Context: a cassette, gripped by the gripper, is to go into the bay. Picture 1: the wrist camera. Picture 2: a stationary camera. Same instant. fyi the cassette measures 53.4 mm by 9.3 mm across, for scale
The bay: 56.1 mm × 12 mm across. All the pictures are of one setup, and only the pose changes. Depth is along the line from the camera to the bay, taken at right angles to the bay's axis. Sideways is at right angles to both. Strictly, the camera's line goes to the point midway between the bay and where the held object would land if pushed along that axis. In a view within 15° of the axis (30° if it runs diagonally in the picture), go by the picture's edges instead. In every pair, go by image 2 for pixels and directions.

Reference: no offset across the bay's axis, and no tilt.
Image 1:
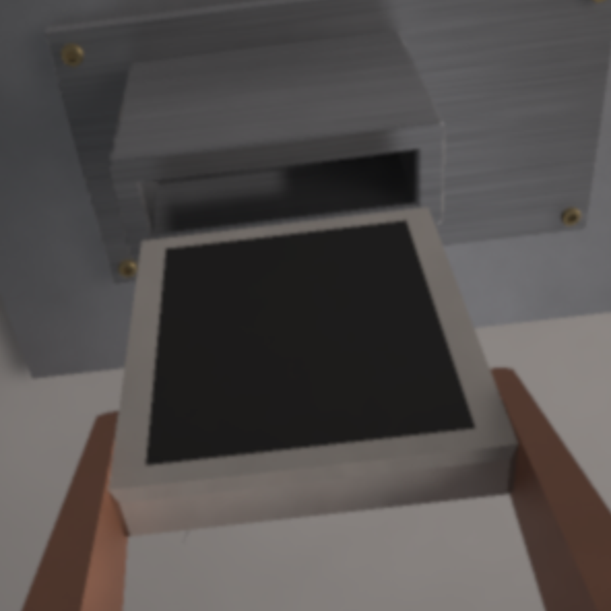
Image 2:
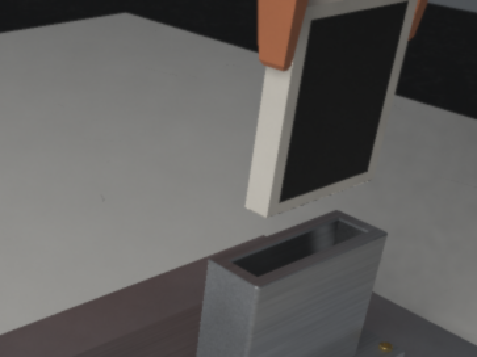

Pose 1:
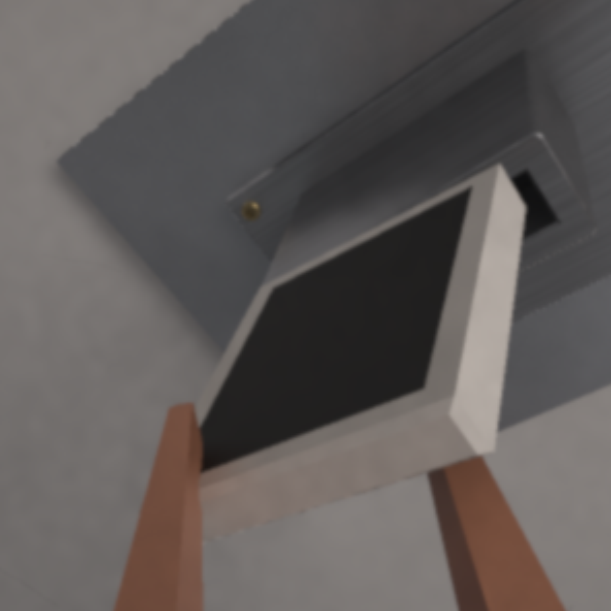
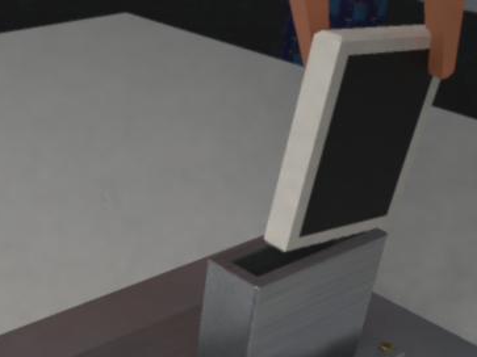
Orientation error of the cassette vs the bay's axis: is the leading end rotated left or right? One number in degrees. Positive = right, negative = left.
-4
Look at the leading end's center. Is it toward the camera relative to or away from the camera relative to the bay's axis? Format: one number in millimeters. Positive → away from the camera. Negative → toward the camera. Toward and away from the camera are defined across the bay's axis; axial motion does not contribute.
-7.0
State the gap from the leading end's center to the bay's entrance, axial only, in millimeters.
9.3 mm
